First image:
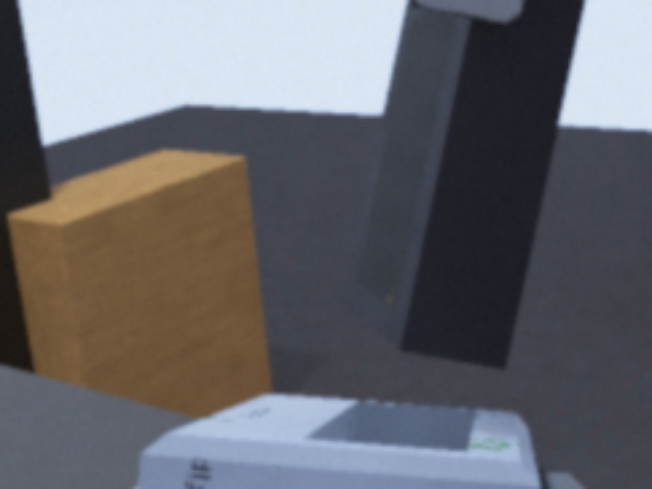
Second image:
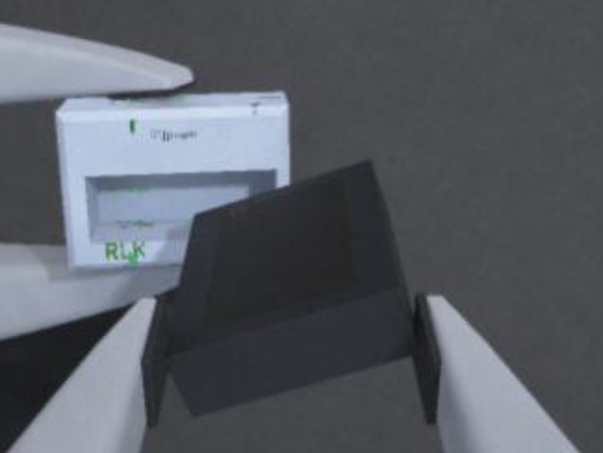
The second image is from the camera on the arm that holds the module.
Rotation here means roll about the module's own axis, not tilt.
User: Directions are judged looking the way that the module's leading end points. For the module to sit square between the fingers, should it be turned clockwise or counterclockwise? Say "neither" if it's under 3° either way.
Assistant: clockwise
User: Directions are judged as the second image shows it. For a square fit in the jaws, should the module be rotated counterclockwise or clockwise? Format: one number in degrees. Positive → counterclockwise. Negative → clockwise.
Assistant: -19
